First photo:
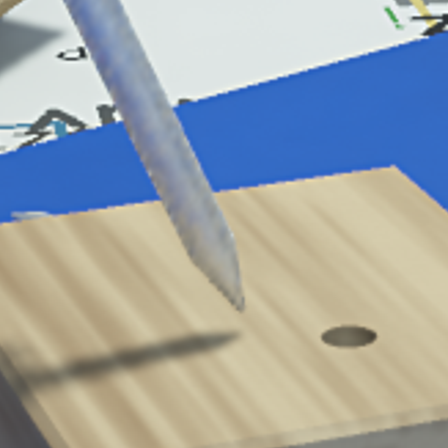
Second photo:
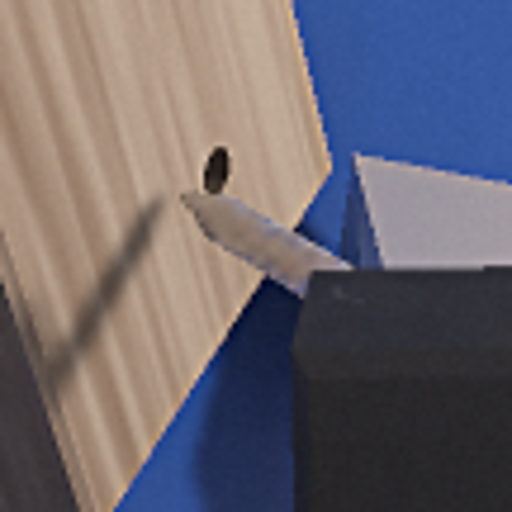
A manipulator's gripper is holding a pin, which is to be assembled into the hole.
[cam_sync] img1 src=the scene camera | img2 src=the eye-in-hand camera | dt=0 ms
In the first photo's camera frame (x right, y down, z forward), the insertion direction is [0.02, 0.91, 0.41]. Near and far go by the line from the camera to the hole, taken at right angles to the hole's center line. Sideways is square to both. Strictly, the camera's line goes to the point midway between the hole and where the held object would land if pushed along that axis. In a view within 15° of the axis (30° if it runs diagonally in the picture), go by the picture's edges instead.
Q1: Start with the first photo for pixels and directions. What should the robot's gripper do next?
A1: Swing the pin's tail end 21° right and 4° away from the camera, pivoting on its tip. Move the pin 11.1 mm right and 2.1 mm towards the camera. Then slide it straight in.
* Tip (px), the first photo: (242, 310)
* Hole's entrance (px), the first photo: (348, 336)
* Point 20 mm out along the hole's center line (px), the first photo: (345, 155)
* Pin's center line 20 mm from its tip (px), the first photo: (164, 149)
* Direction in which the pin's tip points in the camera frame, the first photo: [0.39, 0.80, 0.45]
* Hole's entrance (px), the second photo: (216, 172)
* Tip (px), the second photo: (182, 194)
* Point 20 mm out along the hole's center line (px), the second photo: (360, 194)
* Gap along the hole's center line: 2.4 mm
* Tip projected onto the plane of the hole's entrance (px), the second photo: (165, 192)
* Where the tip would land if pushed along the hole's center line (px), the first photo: (243, 331)
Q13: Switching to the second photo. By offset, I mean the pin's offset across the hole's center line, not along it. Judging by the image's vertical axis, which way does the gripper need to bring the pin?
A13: Up
